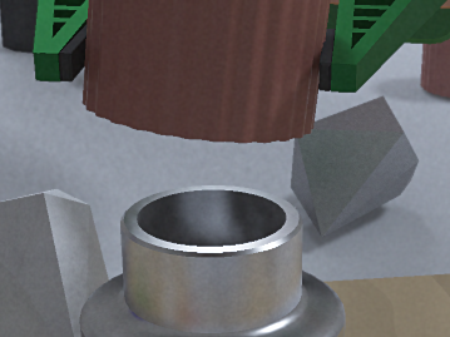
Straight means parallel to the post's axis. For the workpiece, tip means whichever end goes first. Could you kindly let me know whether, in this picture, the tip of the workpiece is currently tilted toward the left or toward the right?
The tip is tilted toward the left.
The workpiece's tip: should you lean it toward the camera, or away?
away
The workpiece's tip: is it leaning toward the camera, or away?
toward
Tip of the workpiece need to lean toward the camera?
No
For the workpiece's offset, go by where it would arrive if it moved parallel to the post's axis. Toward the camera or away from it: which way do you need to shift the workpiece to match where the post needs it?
Away
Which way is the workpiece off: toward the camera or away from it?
Toward the camera, 12.8 mm.
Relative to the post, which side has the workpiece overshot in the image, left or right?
Left
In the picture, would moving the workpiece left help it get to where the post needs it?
No
